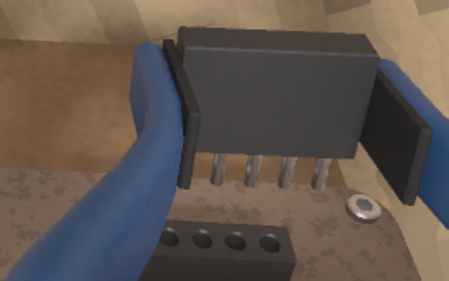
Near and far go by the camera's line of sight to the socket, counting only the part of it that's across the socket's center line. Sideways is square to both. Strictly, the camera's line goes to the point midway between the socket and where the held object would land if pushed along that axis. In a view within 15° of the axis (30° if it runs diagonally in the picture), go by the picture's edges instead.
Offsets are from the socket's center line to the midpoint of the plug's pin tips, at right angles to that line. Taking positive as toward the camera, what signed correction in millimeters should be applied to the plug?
+7.6 mm

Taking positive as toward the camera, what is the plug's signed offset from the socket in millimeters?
-7.6 mm

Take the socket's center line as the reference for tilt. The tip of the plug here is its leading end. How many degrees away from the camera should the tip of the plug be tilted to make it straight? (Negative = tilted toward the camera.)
7°

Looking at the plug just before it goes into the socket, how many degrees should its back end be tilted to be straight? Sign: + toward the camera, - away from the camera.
+7°

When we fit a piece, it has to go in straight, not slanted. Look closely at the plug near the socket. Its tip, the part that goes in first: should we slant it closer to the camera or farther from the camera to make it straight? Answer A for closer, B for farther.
B

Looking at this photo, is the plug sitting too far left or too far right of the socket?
It's sitting too far right.

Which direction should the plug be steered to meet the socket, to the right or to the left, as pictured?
It should be steered to the left.

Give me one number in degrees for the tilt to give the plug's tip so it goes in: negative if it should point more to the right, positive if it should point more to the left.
+3°

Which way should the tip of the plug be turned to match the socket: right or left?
Left

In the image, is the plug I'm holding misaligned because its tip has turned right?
Yes
